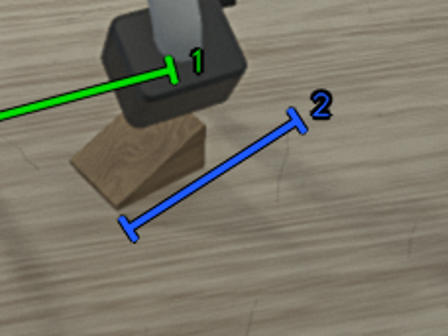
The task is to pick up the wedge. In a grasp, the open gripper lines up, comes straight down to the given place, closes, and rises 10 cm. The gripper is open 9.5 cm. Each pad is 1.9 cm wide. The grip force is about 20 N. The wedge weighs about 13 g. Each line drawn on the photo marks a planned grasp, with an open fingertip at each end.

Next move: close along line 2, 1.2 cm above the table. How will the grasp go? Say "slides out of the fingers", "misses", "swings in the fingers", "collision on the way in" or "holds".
misses
